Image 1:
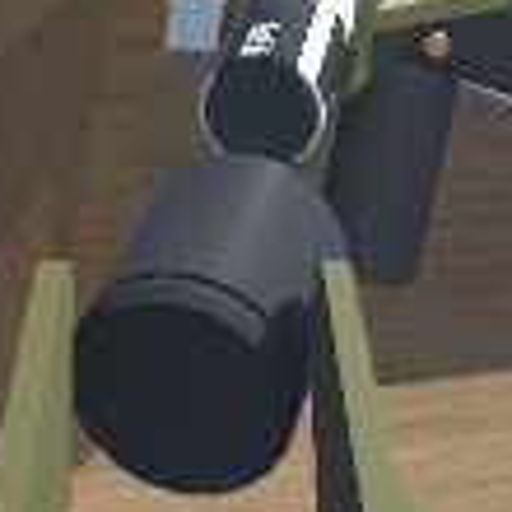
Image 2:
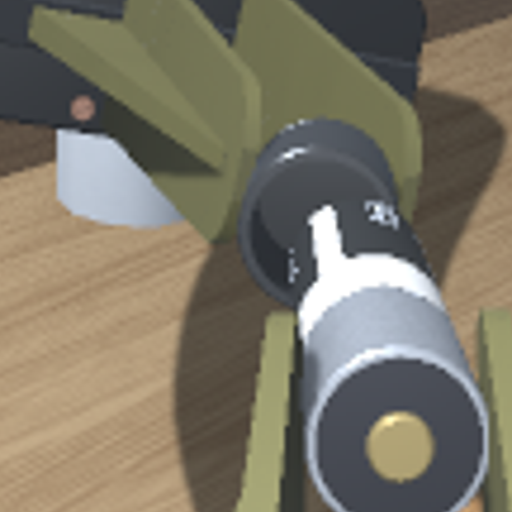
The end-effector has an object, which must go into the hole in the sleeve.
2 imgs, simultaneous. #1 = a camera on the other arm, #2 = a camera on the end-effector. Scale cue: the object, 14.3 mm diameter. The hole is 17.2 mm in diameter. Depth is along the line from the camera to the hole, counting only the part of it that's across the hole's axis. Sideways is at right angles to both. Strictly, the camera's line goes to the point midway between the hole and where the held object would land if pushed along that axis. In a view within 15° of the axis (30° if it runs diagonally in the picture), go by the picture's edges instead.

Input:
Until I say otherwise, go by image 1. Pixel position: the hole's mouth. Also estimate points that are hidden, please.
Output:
[245, 244]
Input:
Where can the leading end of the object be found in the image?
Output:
[260, 113]
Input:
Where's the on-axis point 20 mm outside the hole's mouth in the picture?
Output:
[287, 152]
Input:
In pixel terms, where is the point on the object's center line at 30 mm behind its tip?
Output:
[297, 17]
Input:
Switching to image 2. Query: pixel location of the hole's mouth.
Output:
[319, 230]
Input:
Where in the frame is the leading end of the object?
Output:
[356, 265]
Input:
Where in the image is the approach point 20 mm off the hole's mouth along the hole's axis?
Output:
[317, 270]
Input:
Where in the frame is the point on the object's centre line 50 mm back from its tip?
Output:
[399, 443]
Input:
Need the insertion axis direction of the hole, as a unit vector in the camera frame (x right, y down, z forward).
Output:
[-0.01, 0.03, 1.00]
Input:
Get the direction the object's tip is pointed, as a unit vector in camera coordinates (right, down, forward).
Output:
[-0.06, 0.00, 1.00]
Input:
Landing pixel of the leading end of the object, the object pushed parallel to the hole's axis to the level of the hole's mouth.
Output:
[354, 218]
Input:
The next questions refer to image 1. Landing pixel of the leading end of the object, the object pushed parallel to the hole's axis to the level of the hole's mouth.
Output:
[206, 218]
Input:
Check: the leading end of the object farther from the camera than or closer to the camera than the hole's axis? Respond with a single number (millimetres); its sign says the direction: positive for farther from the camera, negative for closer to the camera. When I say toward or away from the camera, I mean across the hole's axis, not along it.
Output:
-0.6
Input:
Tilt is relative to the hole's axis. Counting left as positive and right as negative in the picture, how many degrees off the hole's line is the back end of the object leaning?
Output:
3°
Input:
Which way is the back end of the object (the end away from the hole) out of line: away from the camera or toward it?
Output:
Away from the camera
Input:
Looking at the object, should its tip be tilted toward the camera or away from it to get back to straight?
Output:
away
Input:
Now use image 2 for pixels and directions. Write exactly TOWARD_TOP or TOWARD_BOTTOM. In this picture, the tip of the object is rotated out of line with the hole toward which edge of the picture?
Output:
TOWARD_TOP
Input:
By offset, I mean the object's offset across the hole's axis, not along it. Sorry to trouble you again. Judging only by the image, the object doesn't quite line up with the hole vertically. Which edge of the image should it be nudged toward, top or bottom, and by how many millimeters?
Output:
Bottom, 1.4 mm
